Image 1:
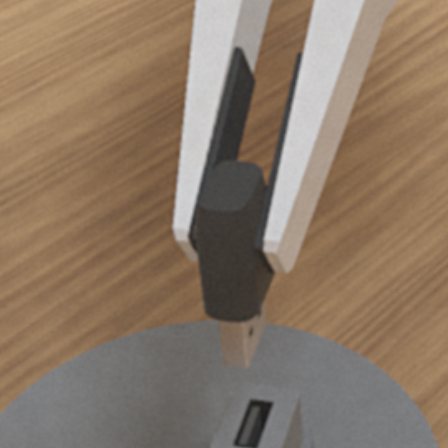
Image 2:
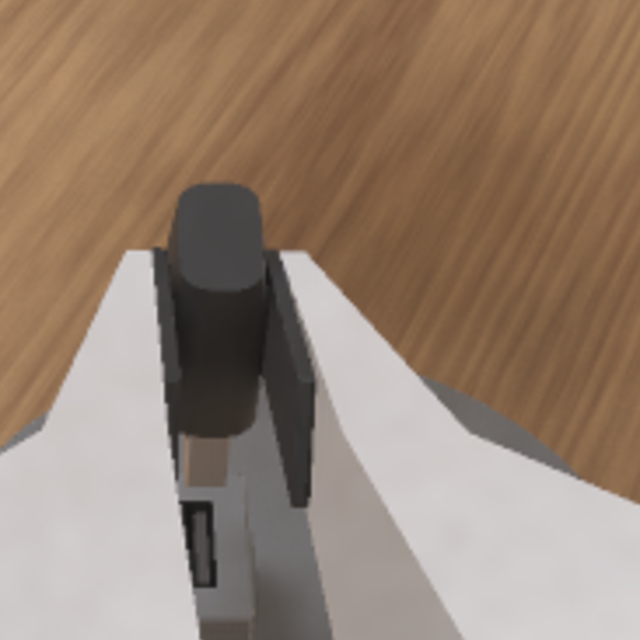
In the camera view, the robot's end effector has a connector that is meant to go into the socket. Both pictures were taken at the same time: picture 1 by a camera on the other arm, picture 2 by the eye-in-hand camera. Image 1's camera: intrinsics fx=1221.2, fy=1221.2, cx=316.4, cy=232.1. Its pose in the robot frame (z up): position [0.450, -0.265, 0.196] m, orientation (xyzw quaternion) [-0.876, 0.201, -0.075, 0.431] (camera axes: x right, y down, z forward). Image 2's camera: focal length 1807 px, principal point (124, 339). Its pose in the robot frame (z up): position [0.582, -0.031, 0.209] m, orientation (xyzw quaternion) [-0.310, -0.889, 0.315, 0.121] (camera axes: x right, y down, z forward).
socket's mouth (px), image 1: (253, 423)
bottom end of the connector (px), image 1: (245, 344)
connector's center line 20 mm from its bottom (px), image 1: (236, 255)
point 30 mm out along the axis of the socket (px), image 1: (240, 302)
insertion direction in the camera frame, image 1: [0.04, 0.79, 0.62]
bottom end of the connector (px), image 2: (203, 443)
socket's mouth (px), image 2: (194, 543)
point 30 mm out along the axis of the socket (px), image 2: (208, 389)
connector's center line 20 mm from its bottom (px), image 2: (213, 329)
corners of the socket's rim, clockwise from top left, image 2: (173, 501), (212, 501), (217, 587), (176, 588)
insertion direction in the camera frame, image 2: [-0.02, 0.64, 0.77]
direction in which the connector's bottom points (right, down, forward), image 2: [-0.01, 0.63, 0.78]
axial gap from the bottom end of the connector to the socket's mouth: 20 mm
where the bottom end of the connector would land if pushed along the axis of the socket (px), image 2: (194, 543)
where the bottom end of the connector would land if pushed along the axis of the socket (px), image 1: (253, 423)
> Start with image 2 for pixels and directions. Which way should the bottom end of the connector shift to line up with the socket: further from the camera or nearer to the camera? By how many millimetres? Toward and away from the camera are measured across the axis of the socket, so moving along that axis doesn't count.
0 mm
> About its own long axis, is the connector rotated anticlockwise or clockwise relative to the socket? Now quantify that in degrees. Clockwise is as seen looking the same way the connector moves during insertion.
1 degree clockwise
